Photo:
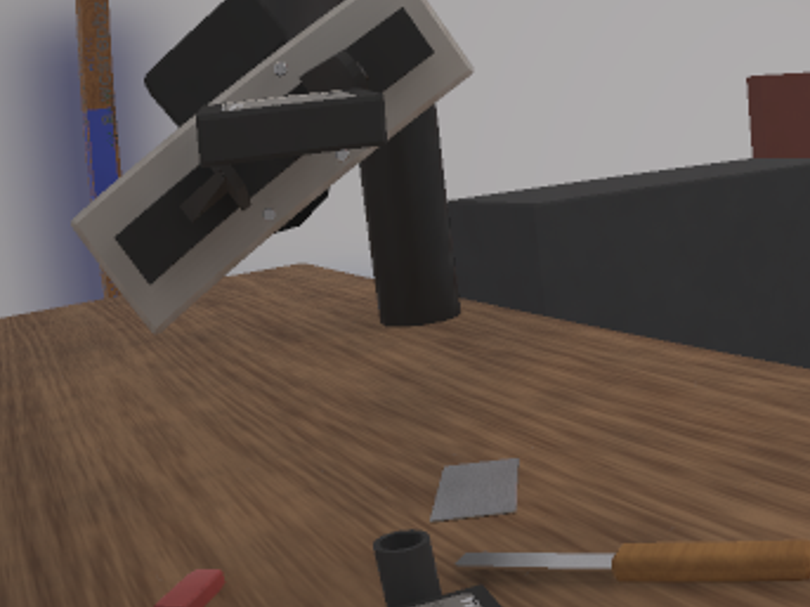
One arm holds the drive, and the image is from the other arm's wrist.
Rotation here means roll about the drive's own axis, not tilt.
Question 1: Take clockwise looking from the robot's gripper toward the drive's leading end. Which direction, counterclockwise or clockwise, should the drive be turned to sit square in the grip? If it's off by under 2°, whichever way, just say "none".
clockwise
